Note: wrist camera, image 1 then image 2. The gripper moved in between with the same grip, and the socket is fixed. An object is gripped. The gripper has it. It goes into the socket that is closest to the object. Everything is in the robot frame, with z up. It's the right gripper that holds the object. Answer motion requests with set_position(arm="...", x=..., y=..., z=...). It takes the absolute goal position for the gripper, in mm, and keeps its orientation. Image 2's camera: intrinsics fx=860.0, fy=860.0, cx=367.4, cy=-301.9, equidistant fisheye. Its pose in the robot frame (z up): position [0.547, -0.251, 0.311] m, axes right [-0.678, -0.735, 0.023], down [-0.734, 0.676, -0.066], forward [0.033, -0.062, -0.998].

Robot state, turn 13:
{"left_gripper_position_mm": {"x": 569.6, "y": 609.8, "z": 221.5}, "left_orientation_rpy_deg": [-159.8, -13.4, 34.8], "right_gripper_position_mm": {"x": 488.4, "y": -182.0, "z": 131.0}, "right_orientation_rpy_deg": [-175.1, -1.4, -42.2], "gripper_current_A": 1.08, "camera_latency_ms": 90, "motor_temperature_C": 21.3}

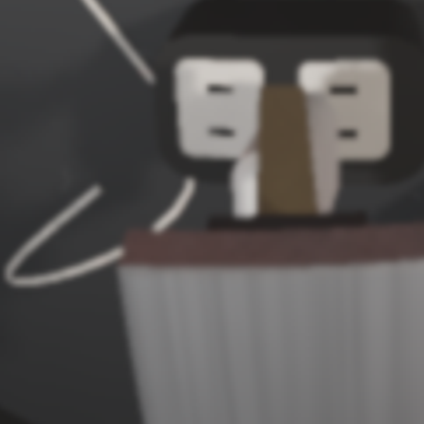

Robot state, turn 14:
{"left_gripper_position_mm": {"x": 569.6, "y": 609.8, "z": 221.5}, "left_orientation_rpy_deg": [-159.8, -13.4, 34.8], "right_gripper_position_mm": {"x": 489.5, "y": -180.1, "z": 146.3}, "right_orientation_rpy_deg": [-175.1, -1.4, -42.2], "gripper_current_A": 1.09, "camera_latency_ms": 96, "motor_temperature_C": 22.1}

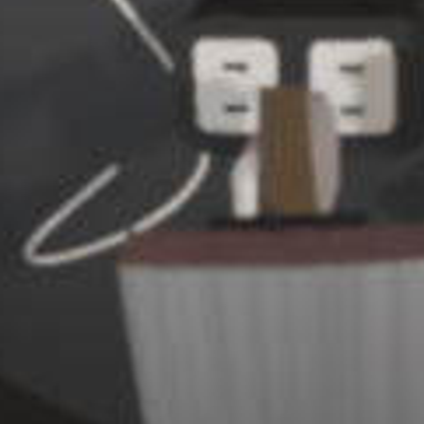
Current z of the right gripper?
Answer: 146.3

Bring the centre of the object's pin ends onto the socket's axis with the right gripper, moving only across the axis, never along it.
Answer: set_position(arm="right", x=483.7, y=-187.1, z=146.3)

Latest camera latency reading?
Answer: 96 ms
